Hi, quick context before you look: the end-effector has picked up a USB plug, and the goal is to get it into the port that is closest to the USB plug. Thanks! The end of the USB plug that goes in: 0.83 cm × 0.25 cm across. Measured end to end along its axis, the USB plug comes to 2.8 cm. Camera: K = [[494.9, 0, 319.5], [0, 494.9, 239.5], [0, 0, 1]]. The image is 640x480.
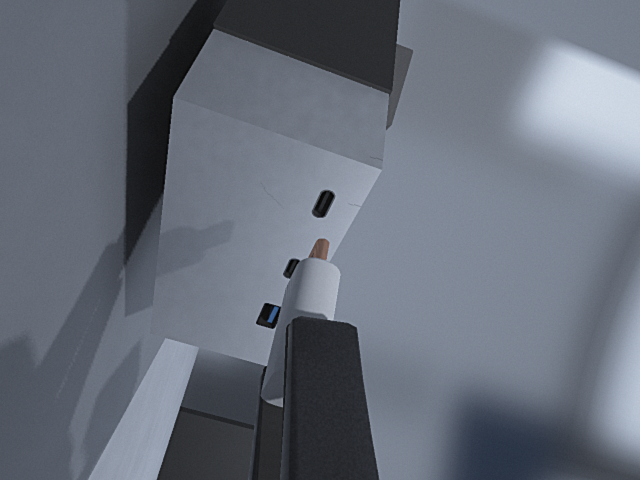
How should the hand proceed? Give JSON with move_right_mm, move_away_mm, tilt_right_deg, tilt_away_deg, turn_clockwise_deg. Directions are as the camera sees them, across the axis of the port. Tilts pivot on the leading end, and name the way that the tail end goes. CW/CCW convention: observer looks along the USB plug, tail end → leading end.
{"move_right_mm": -0.8, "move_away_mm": 3.8, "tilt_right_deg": 0, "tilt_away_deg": 0, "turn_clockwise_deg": 0}

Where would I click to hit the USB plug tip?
[318, 250]

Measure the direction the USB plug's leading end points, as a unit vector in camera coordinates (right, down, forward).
[0.15, -0.75, 0.65]

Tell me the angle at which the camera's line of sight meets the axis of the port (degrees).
46

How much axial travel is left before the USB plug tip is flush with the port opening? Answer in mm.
16.0 mm

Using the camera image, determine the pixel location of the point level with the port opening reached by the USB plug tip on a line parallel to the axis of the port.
[329, 192]

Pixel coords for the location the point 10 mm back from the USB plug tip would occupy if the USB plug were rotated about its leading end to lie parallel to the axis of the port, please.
[310, 294]

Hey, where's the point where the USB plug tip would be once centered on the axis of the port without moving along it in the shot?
[311, 262]
